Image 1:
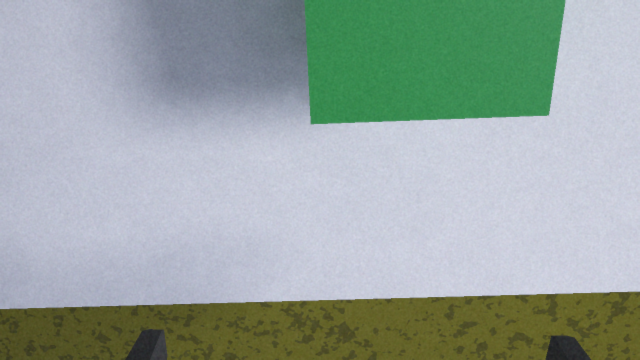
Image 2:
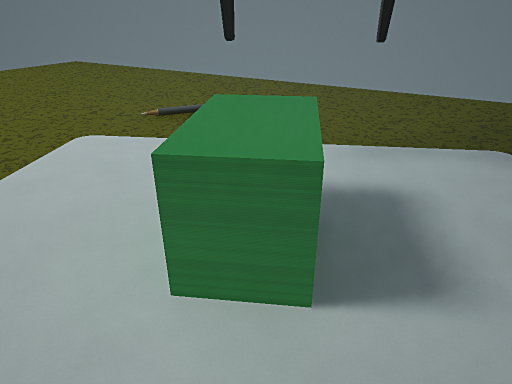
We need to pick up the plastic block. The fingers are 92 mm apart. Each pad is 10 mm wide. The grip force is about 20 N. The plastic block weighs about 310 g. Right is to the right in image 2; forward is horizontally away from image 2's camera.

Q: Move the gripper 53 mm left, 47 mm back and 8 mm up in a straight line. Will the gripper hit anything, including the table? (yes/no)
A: no
